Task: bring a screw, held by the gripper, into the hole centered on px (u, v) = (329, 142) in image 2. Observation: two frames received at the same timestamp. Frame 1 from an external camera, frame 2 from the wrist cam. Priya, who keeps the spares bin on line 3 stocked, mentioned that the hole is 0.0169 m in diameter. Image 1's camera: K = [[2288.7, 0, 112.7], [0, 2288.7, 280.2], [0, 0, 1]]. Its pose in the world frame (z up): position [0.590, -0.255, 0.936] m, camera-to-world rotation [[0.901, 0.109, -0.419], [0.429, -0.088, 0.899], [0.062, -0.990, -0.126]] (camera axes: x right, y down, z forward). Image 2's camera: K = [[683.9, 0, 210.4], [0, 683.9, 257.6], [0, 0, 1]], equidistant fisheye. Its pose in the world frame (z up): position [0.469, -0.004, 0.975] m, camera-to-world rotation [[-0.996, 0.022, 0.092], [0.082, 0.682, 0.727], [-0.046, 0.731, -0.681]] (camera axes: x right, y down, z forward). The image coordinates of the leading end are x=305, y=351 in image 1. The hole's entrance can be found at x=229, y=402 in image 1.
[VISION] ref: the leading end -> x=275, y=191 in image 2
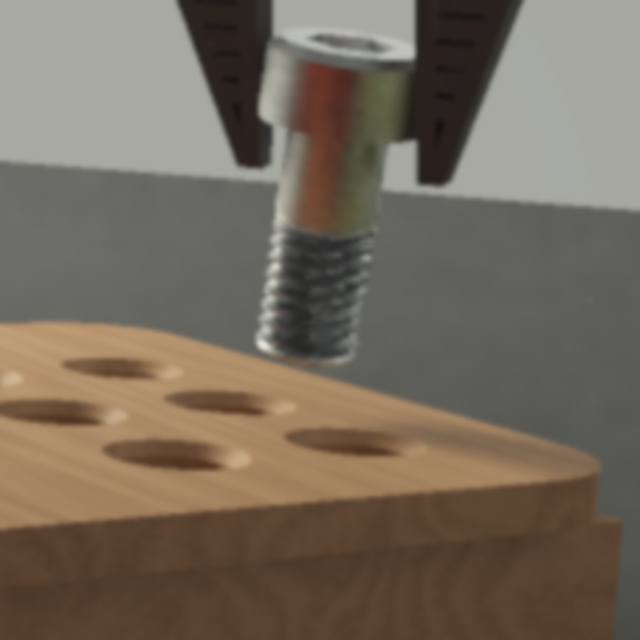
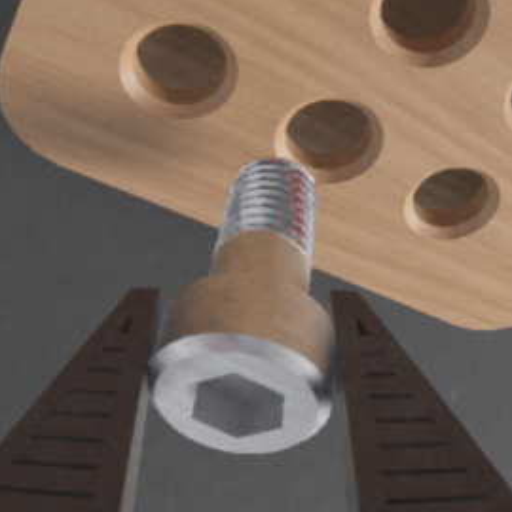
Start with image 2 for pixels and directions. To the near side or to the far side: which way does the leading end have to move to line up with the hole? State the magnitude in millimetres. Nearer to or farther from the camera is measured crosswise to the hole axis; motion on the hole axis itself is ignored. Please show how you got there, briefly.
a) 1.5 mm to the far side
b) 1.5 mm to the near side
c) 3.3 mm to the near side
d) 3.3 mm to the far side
Image 2: leading end at x=275, y=191, hole at x=329, y=142
Image 1: leading end at x=305, y=351, hole at x=229, y=402
Let g be the gap along the axis, d the offset away from image 2's camera, and s the offset to the right in image 2
s ≈ -10.8 mm
In image 2 it looks 7.5 mm out along the axis: 0.61 g + 0.79 d + 0.05 s = 7.5
In image 1 it looks 8.8 mm out along the axis: 0.98 g + 0.17 d + 0.05 s = 8.8
Solving: g = 9.0 mm, d = 3.3 mm
So: c
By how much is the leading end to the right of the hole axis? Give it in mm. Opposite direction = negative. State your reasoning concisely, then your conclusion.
Leading end at x=275, y=191, hole at x=329, y=142
Gap along the axis ≈ 8.9 mm
Pushed straight in, it lands at x=274, y=160
Its miss has a component of 56.6 px left
Scale that way ≈ 5.26 px/mm
Offset = 56.6 / 5.26 = 10.8 mm
So: -10.8
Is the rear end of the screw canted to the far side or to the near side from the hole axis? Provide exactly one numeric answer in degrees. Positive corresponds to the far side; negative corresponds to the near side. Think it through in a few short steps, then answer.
Leading end at x=275, y=191
30 mm back along its center line: x=254, y=306
If it were straight, that would be at x=278, y=322
The difference has a component of 15.6 px to the near side
At about 4.14 px/mm, that's 15.6 / 4.14 = 3.8 mm
Its rear end leans asin(3.8 / 30) = 7° that way, so its leading end points to the far side
So: -7
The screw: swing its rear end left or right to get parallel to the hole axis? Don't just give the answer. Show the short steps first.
Leading end at x=275, y=191
30 mm back along its center line: x=254, y=306
If it were straight, that would be at x=278, y=322
The difference has a component of 22.0 px left
At about 6.63 px/mm, that's 22.0 / 6.63 = 3.3 mm
Its rear end leans asin(3.3 / 30) = 6° that way, so its leading end points right
So: right
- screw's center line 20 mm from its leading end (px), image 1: x=324, y=228
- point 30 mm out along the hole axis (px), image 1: x=242, y=212
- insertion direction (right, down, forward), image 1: [-0.06, 0.99, 0.13]
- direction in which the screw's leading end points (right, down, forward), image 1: [-0.12, 0.95, 0.28]
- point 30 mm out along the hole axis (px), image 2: x=344, y=259
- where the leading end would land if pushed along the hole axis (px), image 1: x=301, y=407
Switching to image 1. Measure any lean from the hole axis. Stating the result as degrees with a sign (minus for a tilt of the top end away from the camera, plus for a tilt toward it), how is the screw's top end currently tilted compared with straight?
+9°
